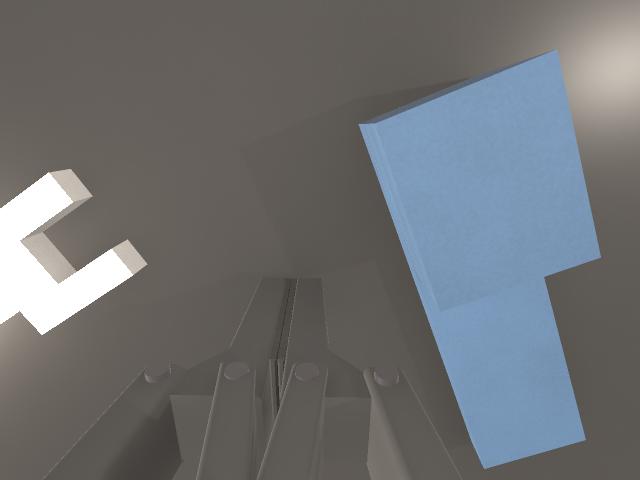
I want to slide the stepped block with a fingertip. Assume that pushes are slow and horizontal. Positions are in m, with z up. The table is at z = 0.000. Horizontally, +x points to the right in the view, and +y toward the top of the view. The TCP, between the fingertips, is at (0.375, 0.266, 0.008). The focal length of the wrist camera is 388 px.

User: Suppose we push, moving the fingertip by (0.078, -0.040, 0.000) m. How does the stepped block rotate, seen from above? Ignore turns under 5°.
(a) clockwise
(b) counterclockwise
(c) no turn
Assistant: b
